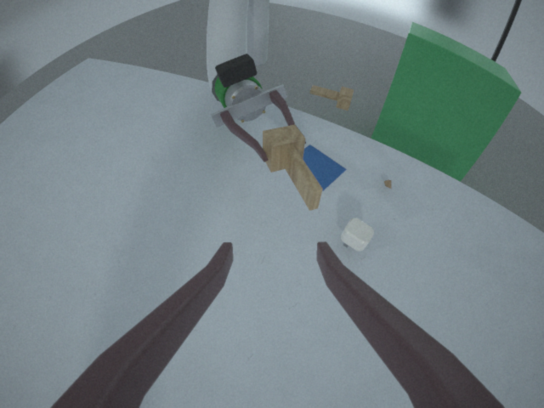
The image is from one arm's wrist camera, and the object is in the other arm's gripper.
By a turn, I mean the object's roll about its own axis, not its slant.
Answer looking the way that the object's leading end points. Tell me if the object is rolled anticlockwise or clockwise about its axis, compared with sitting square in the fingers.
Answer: Anticlockwise
